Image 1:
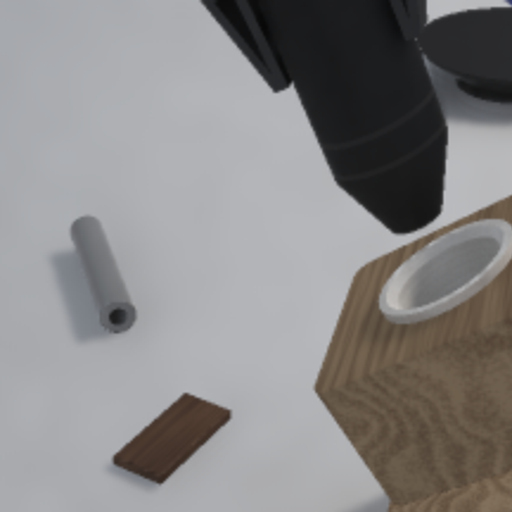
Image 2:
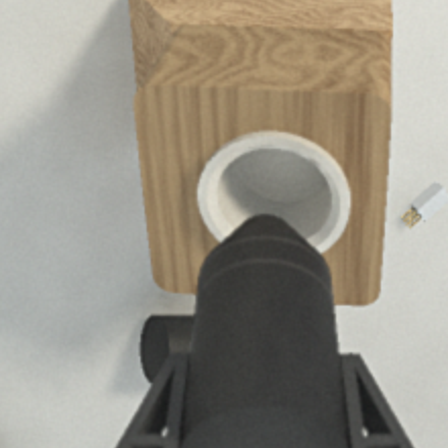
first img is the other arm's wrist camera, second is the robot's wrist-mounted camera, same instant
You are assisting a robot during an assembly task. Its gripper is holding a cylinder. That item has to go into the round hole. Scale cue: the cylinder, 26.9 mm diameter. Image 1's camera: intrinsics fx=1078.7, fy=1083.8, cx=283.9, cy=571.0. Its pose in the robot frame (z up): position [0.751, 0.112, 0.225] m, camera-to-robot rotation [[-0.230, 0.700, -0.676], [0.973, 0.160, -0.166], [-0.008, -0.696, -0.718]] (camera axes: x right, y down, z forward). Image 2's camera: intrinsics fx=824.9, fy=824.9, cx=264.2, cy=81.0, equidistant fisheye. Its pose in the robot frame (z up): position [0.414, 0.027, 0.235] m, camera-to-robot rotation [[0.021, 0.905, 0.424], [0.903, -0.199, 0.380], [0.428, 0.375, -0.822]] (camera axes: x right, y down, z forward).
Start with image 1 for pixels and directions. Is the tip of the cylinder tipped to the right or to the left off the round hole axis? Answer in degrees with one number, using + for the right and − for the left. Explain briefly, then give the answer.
Tip at [416, 219]
30 mm back along its center line: [366, 94]
If it were straight, that would be at [350, 102]
The difference has a component of 18.8 px to the right
At about 4.84 px/mm, that's 18.8 / 4.84 = 3.9 mm
Its back end leans asin(3.9 / 30) = 7° that way, so its tip points to the left
=> -7
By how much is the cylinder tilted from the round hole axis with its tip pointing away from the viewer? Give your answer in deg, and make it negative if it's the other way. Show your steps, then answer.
If it were straight, the cylinder would be seen about 70° from end-on
It's seen about 68° from end-on
Its back end leans 70 - 68 = 2° toward the viewer, so its tip points away from the viewer
=> 2
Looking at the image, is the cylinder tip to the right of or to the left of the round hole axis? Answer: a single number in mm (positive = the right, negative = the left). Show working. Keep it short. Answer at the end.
Tip at [416, 219], round hole at [443, 266]
Gap along the axis ≈ 13.5 mm
Pushed straight in, it lands at [443, 266]
Its miss has a component of 0.3 px to the left
Scale that way ≈ 4.38 px/mm
Offset = 0.3 / 4.38 = 0.1 mm
=> -0.1
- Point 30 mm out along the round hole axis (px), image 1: [381, 156]
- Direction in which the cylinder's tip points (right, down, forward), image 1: [0.42, 0.70, 0.57]
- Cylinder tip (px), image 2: [264, 237]
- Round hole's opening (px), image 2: [272, 203]
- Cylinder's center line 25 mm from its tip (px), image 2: [264, 313]
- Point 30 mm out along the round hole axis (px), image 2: [253, 285]
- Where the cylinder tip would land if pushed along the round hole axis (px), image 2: [272, 203]
